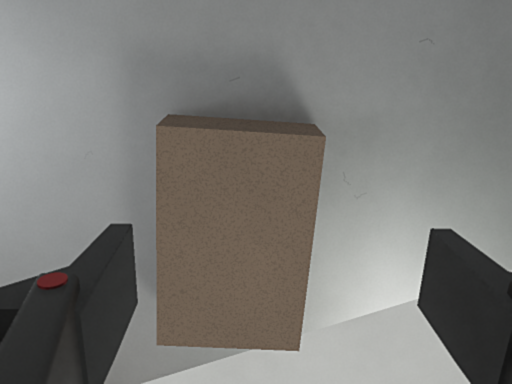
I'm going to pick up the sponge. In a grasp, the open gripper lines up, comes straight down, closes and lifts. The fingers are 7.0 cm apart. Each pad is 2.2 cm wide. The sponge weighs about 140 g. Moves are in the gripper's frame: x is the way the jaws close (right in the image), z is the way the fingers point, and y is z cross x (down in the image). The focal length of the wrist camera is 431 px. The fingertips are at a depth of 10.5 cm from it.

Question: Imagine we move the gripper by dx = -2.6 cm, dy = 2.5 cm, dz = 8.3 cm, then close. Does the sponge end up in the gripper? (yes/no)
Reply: no

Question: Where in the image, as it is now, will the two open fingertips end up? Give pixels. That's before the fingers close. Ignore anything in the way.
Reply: (122, 223) and (282, 226)

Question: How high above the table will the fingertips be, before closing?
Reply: 1.1 cm

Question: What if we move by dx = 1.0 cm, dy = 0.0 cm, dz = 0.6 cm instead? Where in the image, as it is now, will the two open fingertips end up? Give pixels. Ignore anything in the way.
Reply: (179, 253) and (449, 256)

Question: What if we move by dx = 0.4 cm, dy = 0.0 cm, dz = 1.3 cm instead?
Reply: (161, 241) and (418, 244)

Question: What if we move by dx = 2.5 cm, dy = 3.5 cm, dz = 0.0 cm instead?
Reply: (237, 381) and (494, 382)

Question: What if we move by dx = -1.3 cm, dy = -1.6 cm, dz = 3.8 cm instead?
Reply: (119, 159) and (343, 163)

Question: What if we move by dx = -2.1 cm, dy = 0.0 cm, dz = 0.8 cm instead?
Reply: (61, 248) and (332, 251)

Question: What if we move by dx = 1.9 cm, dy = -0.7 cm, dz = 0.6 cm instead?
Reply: (216, 228) and (491, 232)
